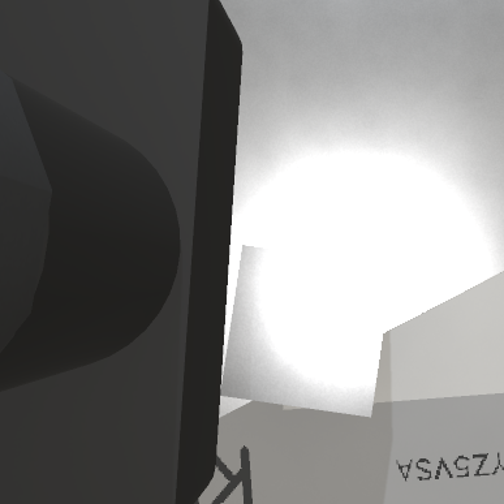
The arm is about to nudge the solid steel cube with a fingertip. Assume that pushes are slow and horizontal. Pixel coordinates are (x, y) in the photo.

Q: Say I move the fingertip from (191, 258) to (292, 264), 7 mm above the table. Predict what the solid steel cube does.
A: It slides, and turns clockwise by about 20° (seen from above).
